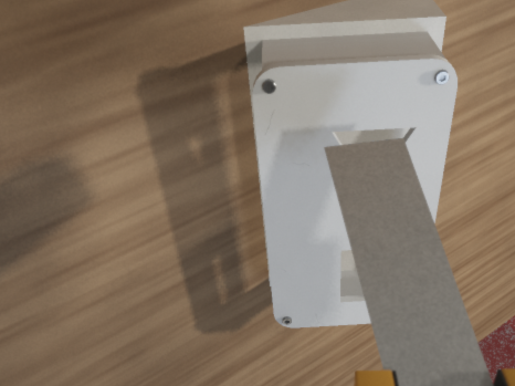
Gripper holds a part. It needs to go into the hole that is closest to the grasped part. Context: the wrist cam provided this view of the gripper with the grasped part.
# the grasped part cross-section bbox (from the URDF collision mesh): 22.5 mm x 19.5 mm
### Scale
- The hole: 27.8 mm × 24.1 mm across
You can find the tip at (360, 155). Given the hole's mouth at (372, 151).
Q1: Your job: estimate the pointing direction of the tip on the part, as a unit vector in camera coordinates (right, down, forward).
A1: [-0.18, -0.87, 0.46]
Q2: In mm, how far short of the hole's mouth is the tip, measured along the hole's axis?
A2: 26 mm
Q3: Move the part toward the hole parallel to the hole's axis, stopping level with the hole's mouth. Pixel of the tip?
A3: (349, 115)
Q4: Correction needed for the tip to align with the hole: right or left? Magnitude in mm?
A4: Right, 4 mm
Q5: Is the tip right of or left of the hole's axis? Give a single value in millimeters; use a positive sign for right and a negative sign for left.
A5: -4
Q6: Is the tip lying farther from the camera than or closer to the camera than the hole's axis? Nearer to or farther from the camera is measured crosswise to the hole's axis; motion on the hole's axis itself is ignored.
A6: Closer
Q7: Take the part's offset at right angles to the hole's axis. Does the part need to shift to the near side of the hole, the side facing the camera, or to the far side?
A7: far
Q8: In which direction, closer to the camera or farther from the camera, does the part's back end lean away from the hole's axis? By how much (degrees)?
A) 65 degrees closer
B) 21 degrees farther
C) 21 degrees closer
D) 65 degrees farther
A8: B
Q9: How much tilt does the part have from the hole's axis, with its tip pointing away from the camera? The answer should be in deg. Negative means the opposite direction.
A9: -21
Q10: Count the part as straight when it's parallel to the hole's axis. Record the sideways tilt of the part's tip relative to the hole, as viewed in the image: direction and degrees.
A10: Left, 2°
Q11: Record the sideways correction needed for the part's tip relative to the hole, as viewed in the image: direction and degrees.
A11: Right, 2°
